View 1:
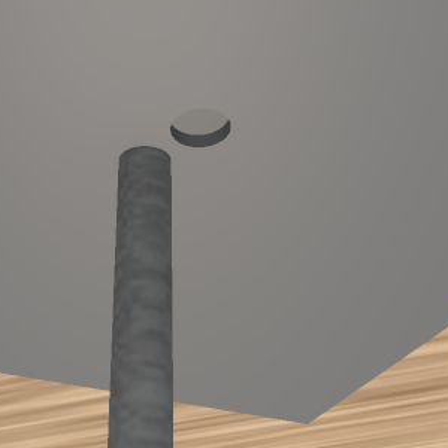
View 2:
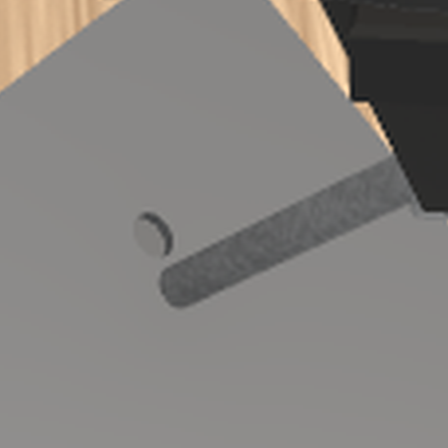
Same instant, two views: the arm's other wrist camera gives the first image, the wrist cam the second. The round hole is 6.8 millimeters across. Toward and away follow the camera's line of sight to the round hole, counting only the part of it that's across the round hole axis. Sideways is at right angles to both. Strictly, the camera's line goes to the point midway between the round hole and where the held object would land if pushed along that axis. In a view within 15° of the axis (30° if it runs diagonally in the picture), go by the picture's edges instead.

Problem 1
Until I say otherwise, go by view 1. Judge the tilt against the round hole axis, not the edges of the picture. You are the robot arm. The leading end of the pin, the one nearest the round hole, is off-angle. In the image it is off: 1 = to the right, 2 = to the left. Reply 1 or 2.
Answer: 1

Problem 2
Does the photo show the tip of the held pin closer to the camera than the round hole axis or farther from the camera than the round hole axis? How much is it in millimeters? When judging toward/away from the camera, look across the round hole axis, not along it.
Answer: 4.8 mm farther

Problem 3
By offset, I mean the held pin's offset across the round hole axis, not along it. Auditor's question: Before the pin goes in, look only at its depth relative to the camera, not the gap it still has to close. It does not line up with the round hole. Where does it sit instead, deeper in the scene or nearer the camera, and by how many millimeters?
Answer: Deeper in the scene, 4.8 mm
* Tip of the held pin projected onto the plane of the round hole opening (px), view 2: (174, 289)
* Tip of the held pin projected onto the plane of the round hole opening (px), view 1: (144, 157)
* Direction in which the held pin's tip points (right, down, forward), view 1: [0.02, -0.77, 0.63]
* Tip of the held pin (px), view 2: (176, 287)
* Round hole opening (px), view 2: (153, 235)
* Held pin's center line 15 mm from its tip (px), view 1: (143, 281)
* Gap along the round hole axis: 0.4 mm
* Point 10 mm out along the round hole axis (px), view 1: (207, 202)
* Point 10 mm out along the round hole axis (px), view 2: (197, 203)

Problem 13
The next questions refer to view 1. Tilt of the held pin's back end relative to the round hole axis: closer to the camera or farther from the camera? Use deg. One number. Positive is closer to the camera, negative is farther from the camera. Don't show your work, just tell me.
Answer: -5

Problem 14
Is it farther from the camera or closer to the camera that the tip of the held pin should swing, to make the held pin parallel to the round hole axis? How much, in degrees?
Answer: 5° farther
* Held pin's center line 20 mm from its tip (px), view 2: (279, 237)
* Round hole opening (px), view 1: (200, 128)
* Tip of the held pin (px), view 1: (144, 160)

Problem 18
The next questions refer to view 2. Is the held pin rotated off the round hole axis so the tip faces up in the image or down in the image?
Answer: Up
